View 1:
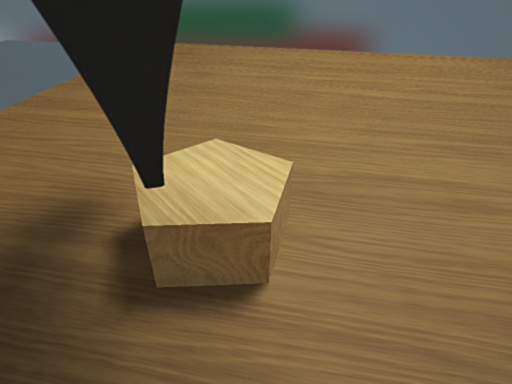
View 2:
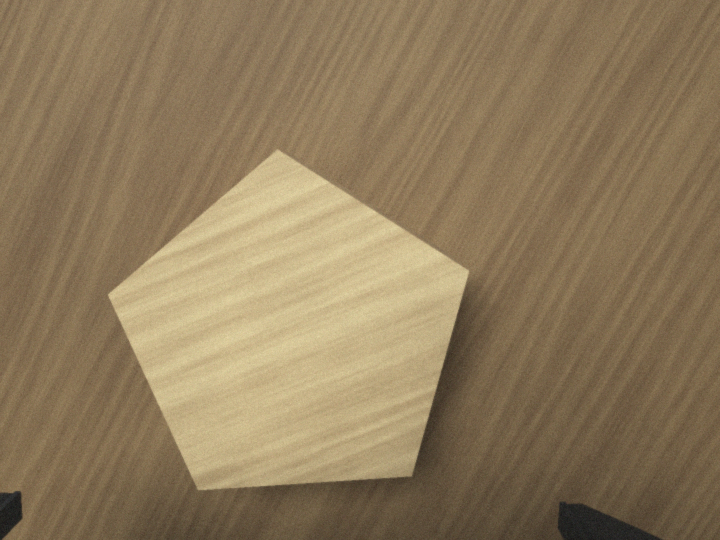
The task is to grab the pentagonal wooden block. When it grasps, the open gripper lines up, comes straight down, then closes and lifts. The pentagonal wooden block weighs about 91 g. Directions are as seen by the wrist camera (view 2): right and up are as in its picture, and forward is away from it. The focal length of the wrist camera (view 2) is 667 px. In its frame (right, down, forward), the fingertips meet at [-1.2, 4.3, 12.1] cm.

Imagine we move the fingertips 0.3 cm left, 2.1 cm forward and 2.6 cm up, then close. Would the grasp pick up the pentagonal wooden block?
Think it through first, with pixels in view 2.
Open fingertips: [58, 349] and [516, 359]
Their height above the table: 4.5 cm
Way in: clear.
Between the pads: nothing. They close 0.9 cm short of it.
Answer: No

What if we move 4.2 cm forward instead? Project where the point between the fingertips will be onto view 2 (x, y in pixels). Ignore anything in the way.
[309, 447]

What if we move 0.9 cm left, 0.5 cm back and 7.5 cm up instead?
[239, 90]

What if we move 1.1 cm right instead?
[352, 509]
